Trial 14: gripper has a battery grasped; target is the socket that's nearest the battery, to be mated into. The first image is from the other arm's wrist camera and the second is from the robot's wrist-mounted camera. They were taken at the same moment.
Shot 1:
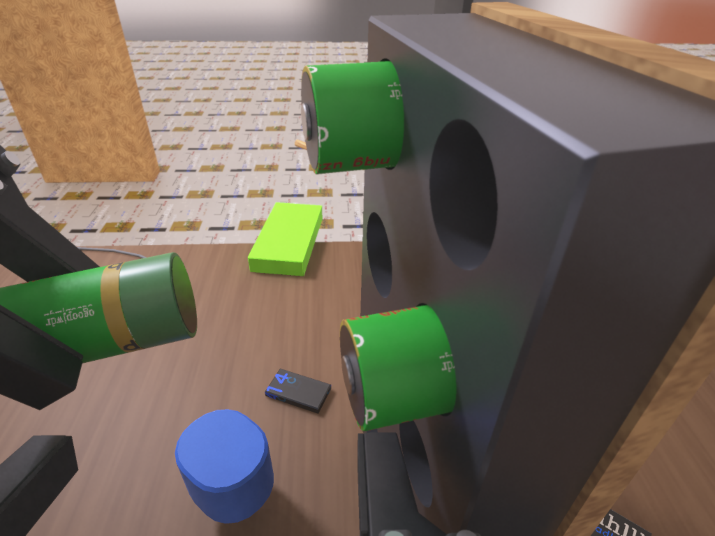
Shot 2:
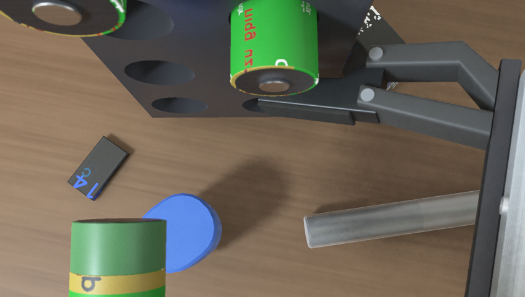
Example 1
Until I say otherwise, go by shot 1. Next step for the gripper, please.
Swing the battery's rear end 4.2° up in the image and 3.4° toward the camera, pivoting on its tip. Move the battery 3.4 mm up in the image and 2.8 mm toward the camera. Then slide it straight in.
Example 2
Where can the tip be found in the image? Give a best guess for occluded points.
[185, 294]
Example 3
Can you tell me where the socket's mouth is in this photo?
[378, 255]
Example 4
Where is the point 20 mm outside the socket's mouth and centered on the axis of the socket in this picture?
[316, 264]
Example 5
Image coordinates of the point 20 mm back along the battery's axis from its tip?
[114, 309]
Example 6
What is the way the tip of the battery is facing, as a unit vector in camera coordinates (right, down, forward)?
[0.96, -0.22, 0.15]
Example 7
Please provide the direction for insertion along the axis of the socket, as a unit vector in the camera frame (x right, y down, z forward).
[0.97, -0.14, 0.21]
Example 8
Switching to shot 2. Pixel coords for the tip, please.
[120, 219]
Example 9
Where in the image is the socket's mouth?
[127, 21]
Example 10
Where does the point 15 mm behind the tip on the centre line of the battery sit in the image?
[119, 273]
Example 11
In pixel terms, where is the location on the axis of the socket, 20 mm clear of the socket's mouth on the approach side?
[124, 83]
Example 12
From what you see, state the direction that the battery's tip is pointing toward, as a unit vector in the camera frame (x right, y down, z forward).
[0.00, -0.99, 0.11]
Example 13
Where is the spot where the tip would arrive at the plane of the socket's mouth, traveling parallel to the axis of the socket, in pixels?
[131, 27]
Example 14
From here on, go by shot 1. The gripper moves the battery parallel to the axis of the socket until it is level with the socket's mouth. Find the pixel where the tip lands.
[377, 266]
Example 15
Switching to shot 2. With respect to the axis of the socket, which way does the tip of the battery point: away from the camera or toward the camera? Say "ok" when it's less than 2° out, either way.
toward
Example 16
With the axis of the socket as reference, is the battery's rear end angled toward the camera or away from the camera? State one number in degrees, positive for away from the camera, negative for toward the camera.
5.2
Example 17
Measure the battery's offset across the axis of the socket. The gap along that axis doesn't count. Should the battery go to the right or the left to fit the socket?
It should go to the left.
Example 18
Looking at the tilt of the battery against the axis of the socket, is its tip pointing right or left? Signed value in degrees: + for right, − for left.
-1.5
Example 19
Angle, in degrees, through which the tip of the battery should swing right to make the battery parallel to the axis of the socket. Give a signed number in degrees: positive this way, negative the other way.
1.5
